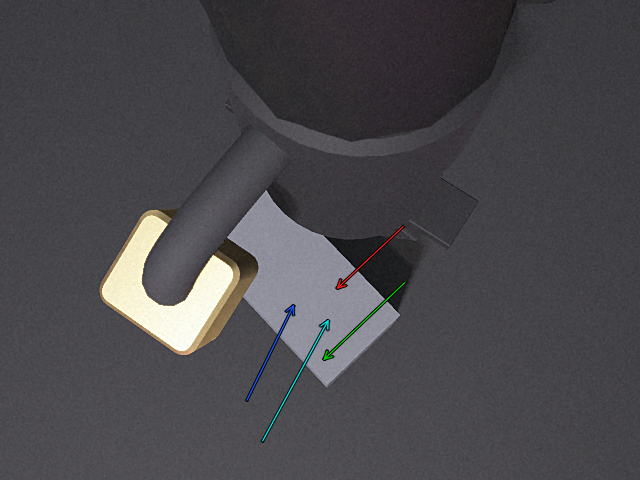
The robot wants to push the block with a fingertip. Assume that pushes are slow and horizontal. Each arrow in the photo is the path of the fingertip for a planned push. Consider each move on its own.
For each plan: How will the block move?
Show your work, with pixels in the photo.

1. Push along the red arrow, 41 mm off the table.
Center of mass: (300, 288)
Path: (403, 226) to (337, 288)
Looking along the push, its line passes 14 mm left of the center of mass.
Pushing on the left turns it clockwise.
Answer: It slides, and turns clockwise by about 20° (seen from above).

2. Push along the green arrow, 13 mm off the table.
Center of mass: (300, 288)
Path: (405, 282) to (324, 359)
Looking along the push, its line passes 34 mm left of the center of mass.
Pushing on the left turns it clockwise.
Answer: It slides, and turns clockwise by about 50° (seen from above).
